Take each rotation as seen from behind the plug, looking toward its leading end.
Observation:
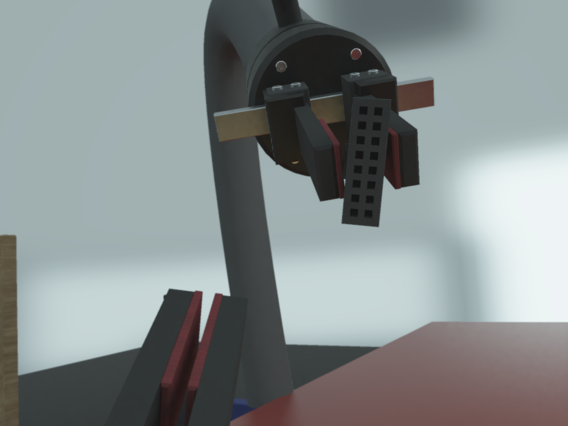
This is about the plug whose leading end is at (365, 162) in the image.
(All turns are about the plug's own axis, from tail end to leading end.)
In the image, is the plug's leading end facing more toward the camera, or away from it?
Toward

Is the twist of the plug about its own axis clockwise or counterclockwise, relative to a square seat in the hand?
Counterclockwise

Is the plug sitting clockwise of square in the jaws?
No
